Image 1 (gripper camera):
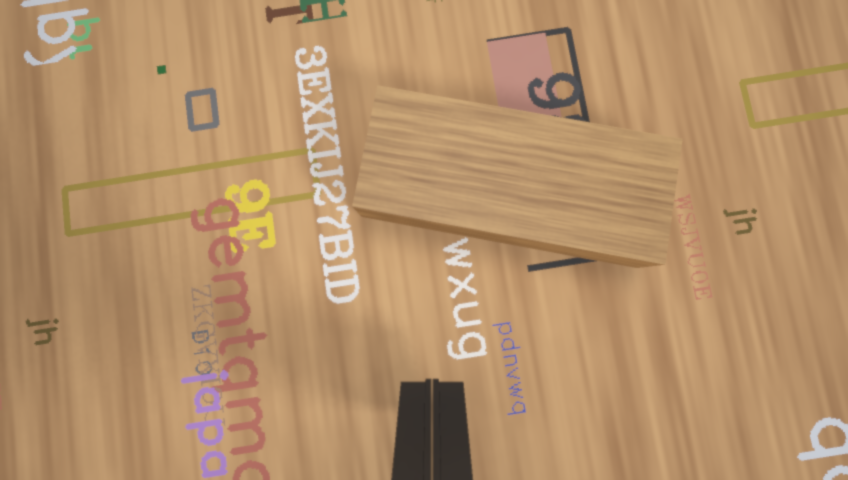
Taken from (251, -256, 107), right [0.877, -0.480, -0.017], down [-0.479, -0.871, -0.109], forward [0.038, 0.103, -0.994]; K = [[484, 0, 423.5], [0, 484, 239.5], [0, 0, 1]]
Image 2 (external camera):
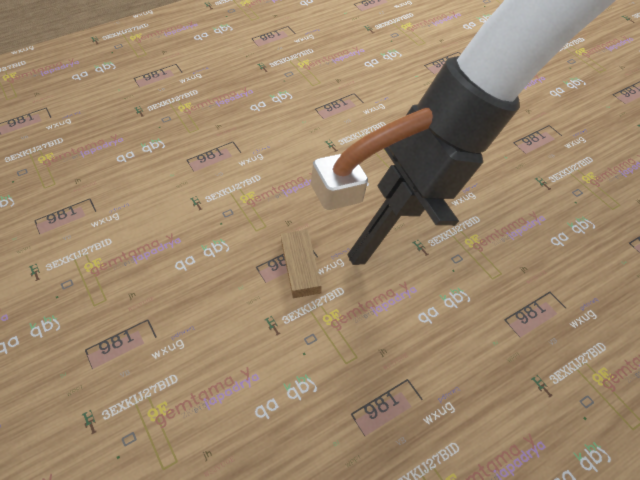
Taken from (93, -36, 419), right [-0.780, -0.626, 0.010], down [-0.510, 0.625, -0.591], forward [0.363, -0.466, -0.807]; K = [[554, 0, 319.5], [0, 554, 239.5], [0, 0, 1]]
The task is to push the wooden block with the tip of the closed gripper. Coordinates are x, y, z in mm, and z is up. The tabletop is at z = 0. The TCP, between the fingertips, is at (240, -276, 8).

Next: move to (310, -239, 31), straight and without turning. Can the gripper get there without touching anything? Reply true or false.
true
